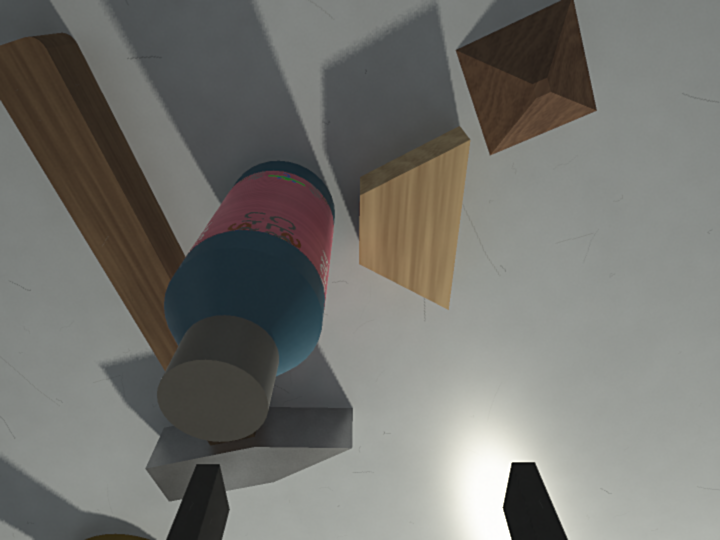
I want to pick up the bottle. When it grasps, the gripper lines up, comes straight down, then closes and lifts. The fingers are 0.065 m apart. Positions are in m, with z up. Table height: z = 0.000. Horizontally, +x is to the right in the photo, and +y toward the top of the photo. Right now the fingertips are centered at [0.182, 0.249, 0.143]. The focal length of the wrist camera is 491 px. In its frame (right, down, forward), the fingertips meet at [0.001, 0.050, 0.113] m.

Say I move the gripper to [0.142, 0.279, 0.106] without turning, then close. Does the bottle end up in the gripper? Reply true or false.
false

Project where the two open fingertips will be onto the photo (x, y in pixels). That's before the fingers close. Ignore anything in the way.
[93, 293] and [336, 291]

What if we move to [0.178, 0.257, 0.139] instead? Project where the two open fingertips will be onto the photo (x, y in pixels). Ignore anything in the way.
[211, 449] and [492, 447]

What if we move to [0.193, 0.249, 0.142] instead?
[274, 483] and [553, 481]
